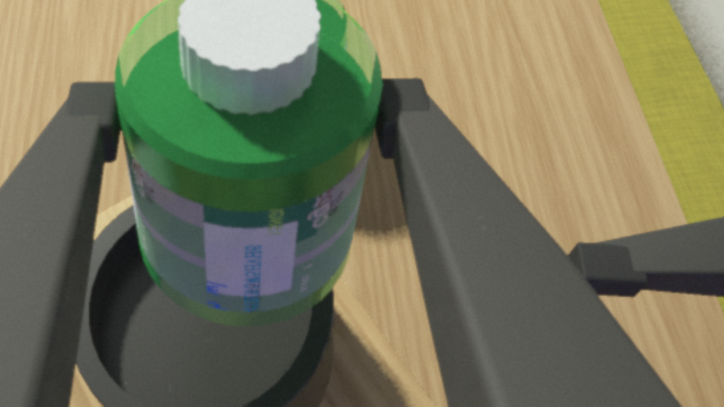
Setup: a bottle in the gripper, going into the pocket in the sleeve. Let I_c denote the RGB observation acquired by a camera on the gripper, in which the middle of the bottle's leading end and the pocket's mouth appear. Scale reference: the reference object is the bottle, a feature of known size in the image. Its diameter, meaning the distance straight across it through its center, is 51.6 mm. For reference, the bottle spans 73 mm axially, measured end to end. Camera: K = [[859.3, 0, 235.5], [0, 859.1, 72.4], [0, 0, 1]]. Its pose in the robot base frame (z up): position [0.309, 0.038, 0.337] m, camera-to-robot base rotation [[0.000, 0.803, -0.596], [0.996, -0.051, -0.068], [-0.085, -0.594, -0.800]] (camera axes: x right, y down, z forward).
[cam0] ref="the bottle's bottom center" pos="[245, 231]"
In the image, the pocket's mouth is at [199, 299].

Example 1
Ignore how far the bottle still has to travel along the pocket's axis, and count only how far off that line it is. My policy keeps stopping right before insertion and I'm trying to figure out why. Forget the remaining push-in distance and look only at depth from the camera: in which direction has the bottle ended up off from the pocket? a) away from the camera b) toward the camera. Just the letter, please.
a
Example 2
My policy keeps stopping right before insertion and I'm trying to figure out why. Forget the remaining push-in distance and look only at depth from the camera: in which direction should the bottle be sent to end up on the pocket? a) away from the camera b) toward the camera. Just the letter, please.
b
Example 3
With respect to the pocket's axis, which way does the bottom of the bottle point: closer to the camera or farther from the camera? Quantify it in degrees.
closer, 4°
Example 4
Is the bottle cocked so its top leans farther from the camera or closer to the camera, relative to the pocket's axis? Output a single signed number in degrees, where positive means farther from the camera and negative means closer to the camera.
4
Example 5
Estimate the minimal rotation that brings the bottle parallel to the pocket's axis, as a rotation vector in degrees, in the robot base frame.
[5, 5, 0]
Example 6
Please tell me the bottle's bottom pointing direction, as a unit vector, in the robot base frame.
[0.09, -0.09, -0.99]
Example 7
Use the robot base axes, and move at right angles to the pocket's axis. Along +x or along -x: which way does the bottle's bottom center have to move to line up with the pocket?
+x
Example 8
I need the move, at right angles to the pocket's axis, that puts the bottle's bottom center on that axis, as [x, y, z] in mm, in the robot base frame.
[4.9, -14.8, 0.0]
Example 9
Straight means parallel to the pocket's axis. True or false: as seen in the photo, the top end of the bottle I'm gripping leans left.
False
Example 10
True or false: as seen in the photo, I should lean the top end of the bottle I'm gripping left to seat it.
True
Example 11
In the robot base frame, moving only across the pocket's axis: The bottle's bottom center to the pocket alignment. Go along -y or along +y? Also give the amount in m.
-y, 0.0148 m
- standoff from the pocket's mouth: 0.0297 m
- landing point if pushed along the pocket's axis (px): [253, 280]
